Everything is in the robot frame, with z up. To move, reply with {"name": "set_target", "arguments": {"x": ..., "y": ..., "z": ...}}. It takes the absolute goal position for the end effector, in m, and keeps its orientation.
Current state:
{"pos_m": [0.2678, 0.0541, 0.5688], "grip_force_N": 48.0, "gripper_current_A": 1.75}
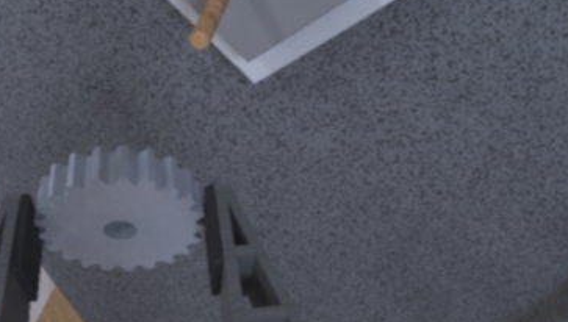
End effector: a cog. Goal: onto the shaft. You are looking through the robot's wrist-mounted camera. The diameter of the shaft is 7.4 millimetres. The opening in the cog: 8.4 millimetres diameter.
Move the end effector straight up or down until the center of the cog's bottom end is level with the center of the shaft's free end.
{"name": "set_target", "arguments": {"x": 0.2678, "y": 0.0541, "z": 0.4981}}
